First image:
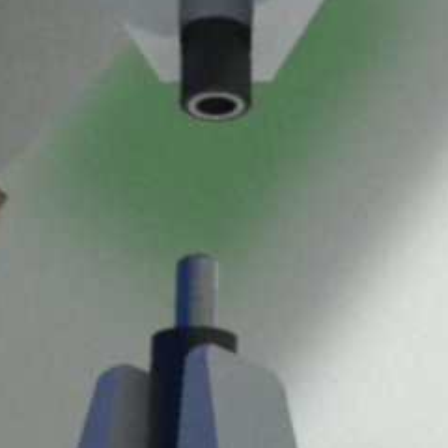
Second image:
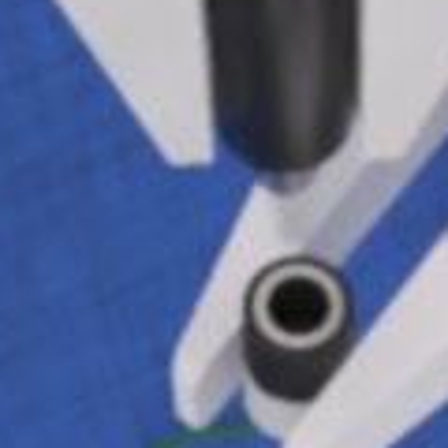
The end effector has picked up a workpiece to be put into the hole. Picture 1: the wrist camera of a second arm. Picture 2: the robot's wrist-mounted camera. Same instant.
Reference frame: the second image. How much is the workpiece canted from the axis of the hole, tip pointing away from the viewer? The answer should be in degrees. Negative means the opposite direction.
-1
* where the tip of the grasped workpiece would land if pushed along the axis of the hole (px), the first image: x=197, y=101
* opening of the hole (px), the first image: x=216, y=105
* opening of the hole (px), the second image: x=298, y=305
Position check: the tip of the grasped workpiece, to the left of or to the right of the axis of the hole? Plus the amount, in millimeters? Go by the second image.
1.3 mm left
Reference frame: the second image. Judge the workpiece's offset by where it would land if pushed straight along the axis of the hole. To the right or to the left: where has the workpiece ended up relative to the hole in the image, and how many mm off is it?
To the left, 1.3 mm
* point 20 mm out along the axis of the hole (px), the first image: x=216, y=236
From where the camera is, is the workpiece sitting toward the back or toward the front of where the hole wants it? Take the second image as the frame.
back
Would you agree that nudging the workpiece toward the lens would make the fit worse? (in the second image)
No
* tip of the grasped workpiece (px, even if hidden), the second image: x=286, y=170
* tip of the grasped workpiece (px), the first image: x=196, y=258
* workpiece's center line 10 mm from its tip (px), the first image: x=195, y=331
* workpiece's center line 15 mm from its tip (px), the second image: x=284, y=87
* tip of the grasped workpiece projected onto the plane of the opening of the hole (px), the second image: x=284, y=278
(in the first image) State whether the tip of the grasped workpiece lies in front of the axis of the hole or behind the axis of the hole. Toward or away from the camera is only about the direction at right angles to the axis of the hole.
in front
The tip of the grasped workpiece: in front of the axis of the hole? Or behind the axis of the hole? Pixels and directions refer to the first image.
in front
